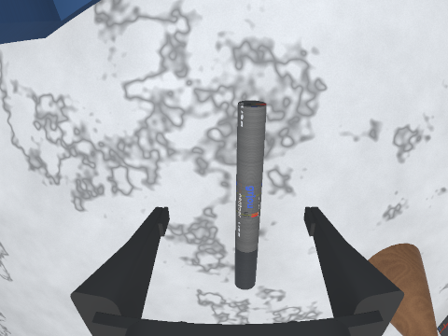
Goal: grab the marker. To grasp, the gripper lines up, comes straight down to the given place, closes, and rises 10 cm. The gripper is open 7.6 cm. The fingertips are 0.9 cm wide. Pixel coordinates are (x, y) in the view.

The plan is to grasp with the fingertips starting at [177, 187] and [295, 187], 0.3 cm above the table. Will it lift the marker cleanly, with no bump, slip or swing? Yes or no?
Yes
